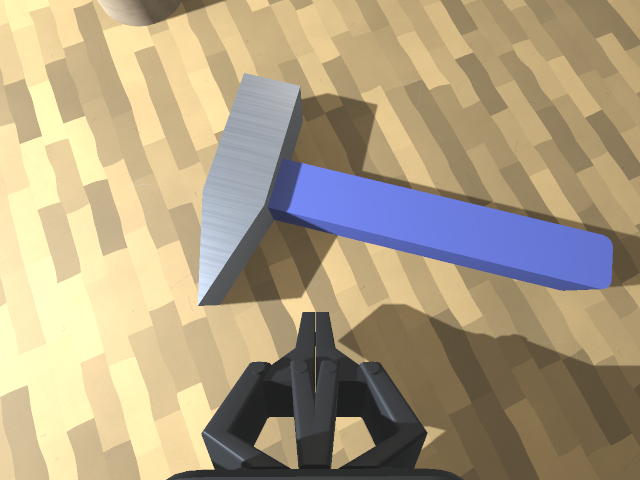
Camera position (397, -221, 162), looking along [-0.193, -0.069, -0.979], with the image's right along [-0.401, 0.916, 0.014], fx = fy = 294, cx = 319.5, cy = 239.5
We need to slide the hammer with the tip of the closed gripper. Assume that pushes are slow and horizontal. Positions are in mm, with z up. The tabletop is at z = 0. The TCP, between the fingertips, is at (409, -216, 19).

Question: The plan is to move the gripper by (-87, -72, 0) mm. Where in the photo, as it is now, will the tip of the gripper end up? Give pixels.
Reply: (258, 119)

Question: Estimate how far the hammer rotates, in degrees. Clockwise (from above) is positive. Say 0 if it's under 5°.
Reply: -18

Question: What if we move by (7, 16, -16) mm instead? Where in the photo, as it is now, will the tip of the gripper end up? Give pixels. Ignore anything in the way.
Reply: (339, 352)
